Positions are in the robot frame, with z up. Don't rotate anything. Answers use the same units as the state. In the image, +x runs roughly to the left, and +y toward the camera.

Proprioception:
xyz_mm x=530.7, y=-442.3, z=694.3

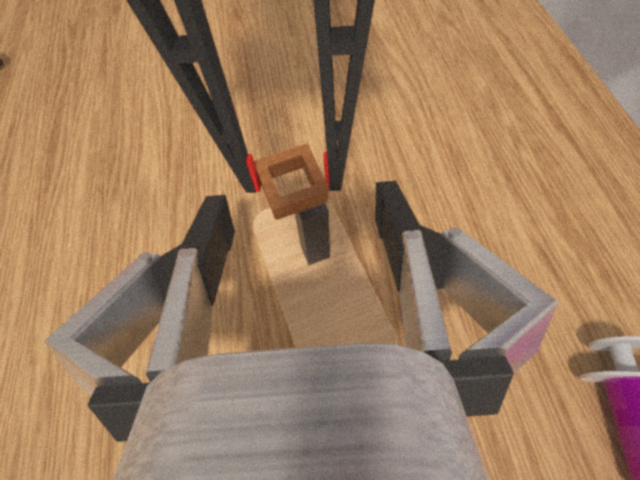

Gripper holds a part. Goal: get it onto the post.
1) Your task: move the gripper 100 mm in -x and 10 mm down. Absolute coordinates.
x=430.7, y=-442.3, z=684.3
